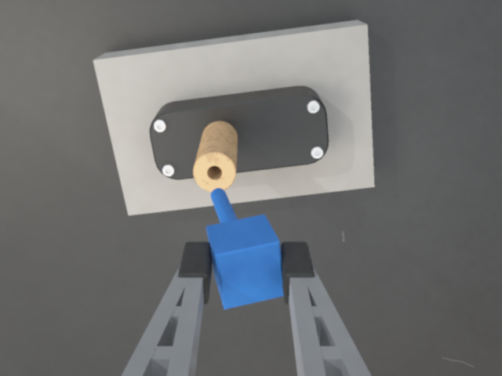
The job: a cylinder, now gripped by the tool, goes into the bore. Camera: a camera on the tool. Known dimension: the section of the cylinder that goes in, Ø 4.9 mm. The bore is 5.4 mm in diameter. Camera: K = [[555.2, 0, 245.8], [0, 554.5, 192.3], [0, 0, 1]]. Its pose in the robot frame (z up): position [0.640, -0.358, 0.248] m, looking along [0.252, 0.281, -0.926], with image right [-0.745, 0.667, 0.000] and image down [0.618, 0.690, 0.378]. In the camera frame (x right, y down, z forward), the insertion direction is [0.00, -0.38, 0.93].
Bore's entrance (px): (214, 172)
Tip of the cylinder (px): (218, 194)
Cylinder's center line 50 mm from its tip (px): (251, 276)
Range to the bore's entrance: 19.7 cm
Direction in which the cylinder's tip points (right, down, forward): [-0.20, -0.37, 0.91]
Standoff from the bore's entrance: 24.2 mm
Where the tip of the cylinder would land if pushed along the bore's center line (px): (221, 168)

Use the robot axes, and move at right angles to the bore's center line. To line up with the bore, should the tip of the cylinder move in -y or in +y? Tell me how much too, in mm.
-y, 0.5 mm

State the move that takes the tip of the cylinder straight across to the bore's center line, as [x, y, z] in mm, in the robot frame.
[2.8, -0.5, 0.0]

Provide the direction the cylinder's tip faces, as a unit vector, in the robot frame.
[0.15, -0.14, -0.98]

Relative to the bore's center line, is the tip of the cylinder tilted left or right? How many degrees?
Left, 11°

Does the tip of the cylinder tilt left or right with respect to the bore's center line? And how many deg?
Left, 11°

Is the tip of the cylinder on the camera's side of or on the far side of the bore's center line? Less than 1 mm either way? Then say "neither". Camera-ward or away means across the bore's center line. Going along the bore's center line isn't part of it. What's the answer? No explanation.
Camera's side

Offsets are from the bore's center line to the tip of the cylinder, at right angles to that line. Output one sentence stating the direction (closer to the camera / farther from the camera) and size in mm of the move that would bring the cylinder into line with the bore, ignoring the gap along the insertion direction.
Move it 1.9 mm farther from the camera.

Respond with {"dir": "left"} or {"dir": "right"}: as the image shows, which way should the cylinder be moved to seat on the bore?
{"dir": "left"}
